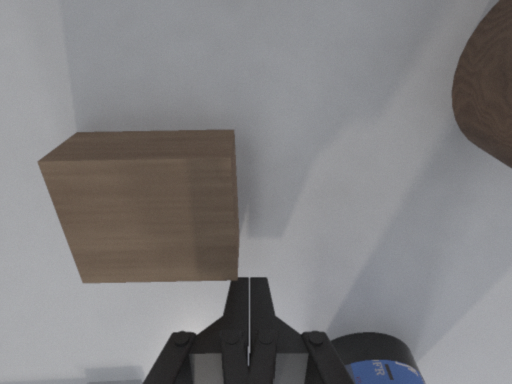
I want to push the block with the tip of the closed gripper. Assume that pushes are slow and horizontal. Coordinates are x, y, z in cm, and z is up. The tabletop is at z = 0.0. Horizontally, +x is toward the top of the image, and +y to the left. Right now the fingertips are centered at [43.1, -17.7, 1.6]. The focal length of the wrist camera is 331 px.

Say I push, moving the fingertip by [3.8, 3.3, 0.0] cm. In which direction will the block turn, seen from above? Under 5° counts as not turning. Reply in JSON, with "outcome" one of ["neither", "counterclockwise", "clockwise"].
{"outcome": "neither"}

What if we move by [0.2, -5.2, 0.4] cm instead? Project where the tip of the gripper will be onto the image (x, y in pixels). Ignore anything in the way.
[384, 302]
